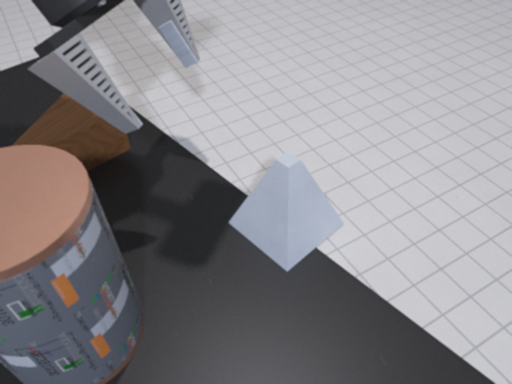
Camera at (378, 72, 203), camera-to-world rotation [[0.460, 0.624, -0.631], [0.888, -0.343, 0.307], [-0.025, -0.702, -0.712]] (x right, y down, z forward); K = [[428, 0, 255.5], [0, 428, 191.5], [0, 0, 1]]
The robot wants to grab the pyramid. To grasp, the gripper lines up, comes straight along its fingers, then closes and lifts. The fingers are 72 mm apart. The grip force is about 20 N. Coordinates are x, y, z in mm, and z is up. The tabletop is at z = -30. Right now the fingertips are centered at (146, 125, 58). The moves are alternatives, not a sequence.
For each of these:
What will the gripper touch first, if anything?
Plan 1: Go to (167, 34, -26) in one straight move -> The can
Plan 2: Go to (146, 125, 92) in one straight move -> Nothing
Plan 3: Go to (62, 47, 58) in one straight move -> Nothing
